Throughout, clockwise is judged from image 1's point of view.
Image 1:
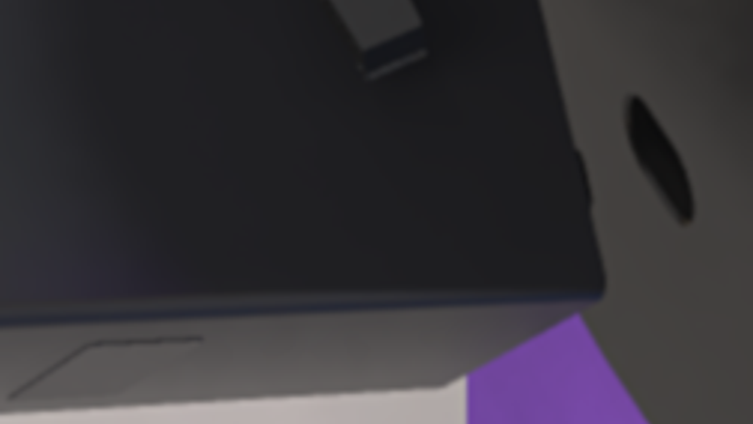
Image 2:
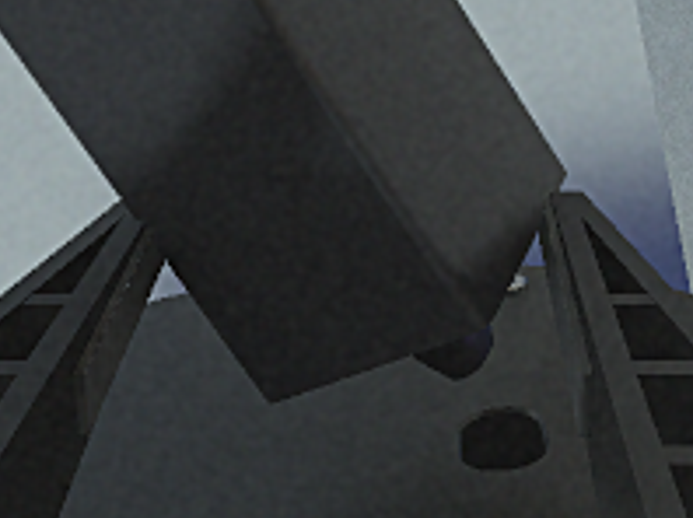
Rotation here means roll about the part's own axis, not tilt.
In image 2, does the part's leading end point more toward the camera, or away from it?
Away

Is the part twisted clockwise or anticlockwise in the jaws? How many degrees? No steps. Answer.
23 degrees clockwise

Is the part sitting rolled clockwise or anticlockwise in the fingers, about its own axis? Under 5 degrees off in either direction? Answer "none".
Clockwise
